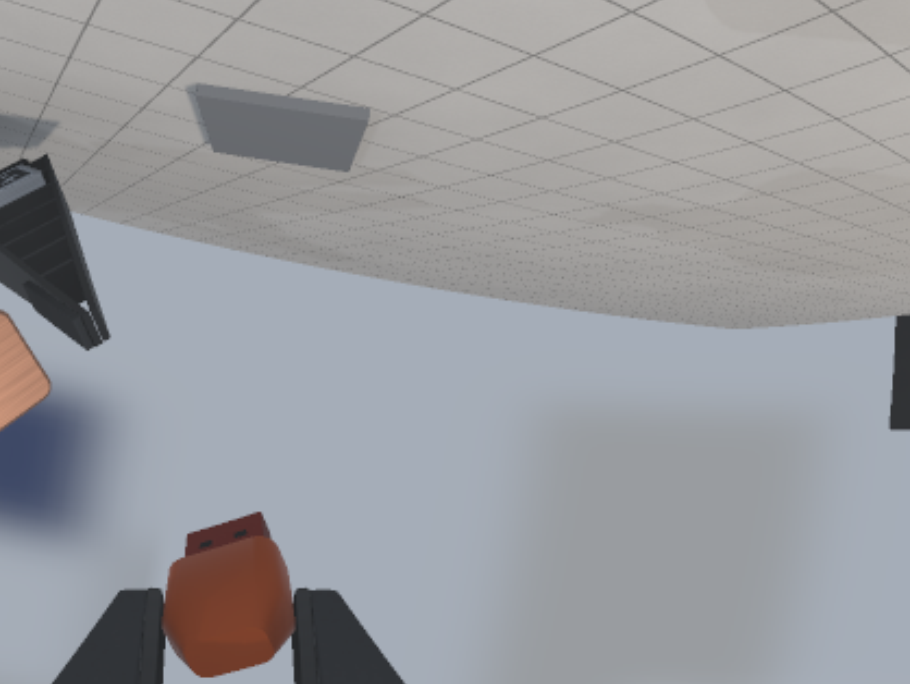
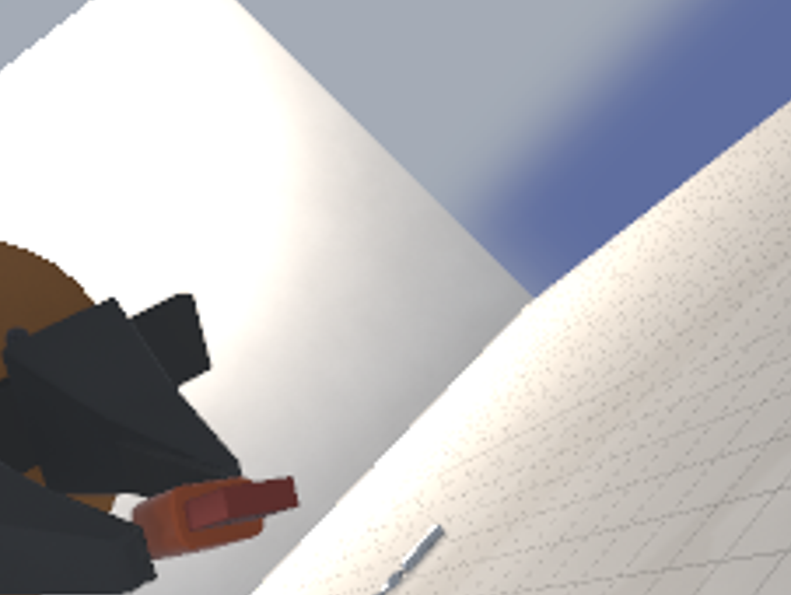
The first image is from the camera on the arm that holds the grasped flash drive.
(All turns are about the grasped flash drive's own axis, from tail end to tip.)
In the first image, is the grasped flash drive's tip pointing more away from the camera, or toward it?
away
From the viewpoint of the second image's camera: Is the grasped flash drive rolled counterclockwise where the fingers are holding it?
no
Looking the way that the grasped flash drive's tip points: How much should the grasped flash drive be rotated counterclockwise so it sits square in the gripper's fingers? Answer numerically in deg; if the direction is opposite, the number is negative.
-21
